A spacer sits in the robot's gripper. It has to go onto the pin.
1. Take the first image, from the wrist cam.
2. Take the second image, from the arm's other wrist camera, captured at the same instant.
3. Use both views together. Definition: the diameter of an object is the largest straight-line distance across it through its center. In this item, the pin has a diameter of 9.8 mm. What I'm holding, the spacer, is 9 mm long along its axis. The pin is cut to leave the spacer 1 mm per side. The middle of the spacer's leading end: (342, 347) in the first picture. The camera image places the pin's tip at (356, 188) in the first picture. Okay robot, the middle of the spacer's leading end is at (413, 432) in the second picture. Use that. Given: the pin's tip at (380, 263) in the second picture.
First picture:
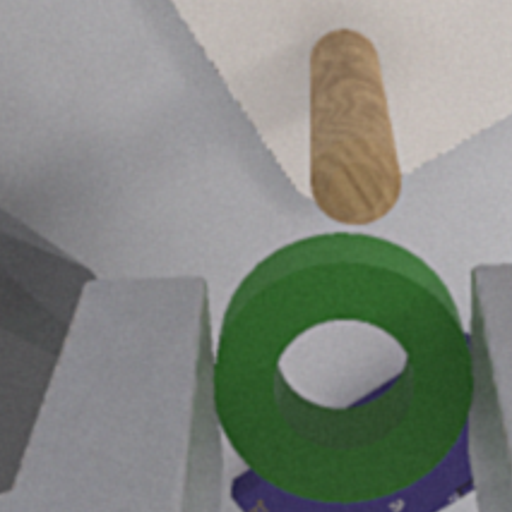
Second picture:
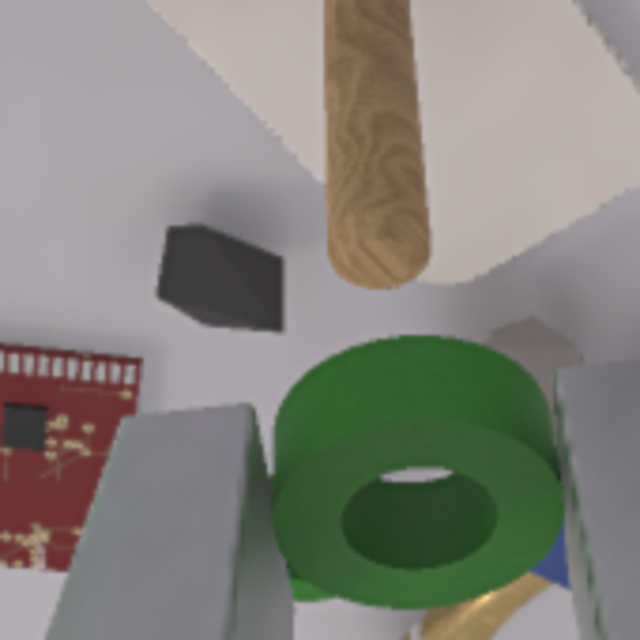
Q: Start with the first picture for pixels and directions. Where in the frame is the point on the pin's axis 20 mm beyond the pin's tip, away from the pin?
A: (363, 252)
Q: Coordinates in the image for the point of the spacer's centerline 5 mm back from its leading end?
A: (343, 368)
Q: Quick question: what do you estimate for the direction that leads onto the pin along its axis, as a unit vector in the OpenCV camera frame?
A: [-0.08, -0.35, 0.93]
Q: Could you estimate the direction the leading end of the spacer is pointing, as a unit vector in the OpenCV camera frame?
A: [-0.08, -0.30, 0.95]
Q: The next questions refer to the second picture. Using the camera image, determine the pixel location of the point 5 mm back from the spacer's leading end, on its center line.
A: (417, 480)
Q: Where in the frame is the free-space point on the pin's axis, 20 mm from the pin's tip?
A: (388, 411)
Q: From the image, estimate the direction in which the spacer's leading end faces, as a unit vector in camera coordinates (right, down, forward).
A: [-0.10, -0.71, 0.70]
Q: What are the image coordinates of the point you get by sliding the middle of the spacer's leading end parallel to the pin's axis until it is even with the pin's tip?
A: (398, 211)
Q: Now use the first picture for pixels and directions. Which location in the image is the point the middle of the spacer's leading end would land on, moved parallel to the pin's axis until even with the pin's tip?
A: (336, 240)
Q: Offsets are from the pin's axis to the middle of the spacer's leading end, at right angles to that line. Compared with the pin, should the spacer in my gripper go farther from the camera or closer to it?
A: It should go closer to the camera.
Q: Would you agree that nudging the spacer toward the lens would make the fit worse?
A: No
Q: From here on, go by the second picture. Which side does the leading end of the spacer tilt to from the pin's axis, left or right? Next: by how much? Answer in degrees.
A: 0°
